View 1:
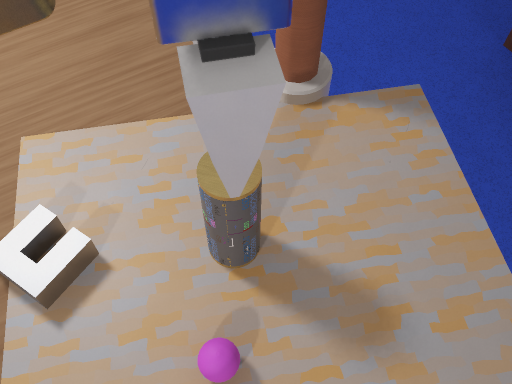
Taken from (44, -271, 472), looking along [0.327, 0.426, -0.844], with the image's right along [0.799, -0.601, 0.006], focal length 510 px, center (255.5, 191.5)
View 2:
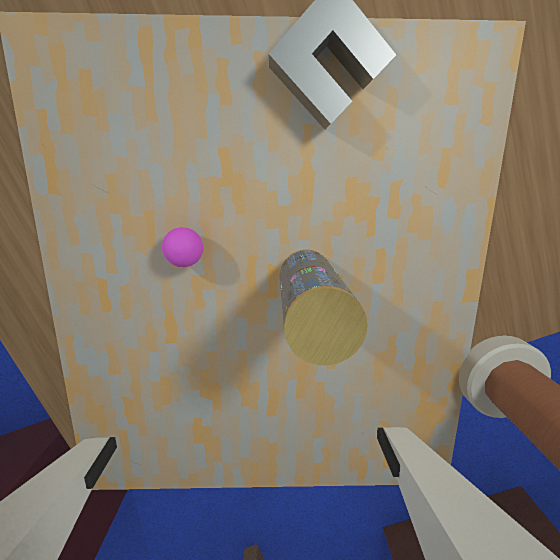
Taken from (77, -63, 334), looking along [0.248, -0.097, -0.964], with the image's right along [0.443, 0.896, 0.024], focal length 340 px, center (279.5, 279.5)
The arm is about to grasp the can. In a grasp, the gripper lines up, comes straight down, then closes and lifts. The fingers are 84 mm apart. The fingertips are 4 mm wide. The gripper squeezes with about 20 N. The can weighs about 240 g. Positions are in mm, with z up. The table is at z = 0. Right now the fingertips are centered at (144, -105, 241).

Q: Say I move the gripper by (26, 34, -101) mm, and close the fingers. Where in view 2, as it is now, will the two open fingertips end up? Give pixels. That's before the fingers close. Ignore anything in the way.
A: (258, 332) and (393, 328)

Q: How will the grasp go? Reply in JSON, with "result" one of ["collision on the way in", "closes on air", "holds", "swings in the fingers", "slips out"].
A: {"result": "closes on air"}
